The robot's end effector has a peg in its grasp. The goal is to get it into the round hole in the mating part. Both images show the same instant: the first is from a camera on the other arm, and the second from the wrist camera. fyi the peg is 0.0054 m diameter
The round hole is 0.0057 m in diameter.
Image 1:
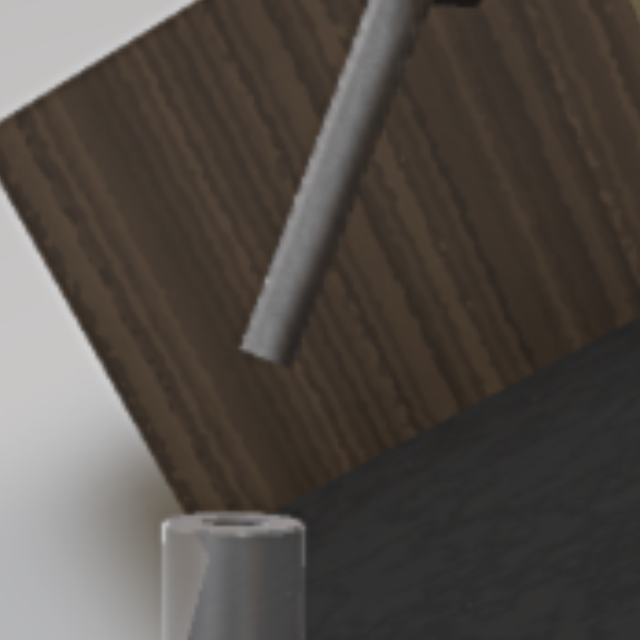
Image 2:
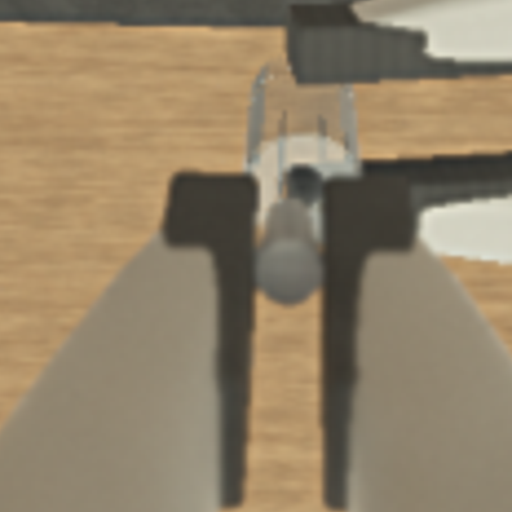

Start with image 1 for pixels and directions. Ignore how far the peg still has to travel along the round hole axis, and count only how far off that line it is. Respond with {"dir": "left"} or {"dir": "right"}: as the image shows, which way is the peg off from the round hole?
{"dir": "right"}
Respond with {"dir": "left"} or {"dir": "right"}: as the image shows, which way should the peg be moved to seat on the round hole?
{"dir": "left"}
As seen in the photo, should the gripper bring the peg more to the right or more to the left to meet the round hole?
It should bring it more to the left.
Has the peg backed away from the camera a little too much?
Yes
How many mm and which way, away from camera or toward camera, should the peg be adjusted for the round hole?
1 mm toward the camera.
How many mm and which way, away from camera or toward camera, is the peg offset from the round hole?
1 mm away from the camera.
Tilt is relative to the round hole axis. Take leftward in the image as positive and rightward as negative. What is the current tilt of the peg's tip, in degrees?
20°
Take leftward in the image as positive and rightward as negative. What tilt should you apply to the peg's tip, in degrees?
-20°
